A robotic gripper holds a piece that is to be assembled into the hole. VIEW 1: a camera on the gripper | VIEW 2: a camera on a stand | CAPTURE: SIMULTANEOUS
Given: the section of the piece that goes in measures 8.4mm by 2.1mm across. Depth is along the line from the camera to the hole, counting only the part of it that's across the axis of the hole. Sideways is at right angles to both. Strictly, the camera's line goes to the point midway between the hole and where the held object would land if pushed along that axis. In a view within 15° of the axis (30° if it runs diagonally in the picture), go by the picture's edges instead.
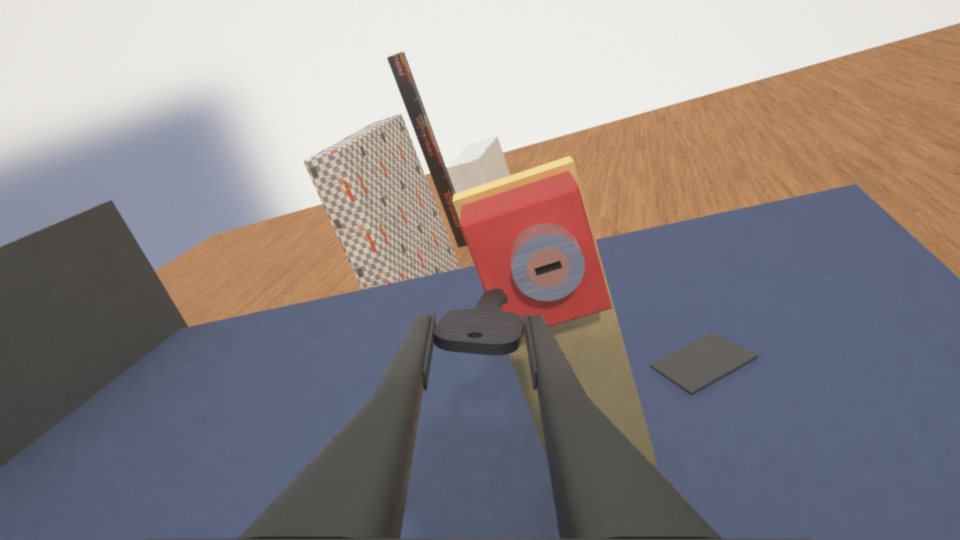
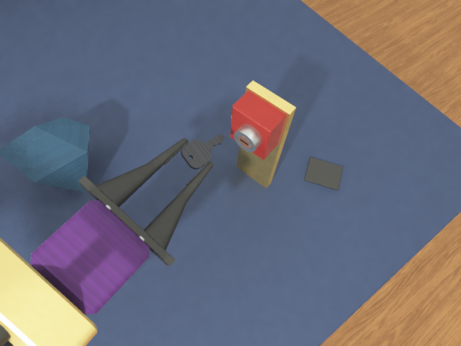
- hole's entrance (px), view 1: (548, 268)
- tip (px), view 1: (498, 292)
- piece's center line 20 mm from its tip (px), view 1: (488, 313)
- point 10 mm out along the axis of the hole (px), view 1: (551, 280)
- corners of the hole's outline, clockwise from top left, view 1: (534, 268), (560, 260), (562, 267), (536, 275)
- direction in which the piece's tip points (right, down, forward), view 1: [0.19, -0.29, 0.94]
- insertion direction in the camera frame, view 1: [0.00, -0.38, 0.92]
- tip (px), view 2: (223, 137)
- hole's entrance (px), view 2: (244, 142)
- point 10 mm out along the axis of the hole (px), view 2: (237, 149)
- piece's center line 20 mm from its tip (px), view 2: (207, 147)
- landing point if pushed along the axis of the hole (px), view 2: (229, 131)
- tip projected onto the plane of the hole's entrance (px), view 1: (498, 281)
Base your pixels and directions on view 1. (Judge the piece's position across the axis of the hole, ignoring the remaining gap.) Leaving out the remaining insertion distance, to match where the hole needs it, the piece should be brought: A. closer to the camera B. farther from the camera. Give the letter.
A
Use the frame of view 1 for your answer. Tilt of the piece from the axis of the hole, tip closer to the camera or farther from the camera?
farther
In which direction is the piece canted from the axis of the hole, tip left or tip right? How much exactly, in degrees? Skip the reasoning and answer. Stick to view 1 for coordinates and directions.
9° right
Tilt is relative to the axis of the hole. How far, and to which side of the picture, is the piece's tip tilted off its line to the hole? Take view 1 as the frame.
9° to the right
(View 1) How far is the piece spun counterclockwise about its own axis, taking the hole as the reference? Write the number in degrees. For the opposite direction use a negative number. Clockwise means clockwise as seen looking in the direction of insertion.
-19
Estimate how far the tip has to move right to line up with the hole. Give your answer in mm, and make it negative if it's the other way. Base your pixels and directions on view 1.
17.5
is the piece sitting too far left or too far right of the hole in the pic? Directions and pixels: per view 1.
too far left
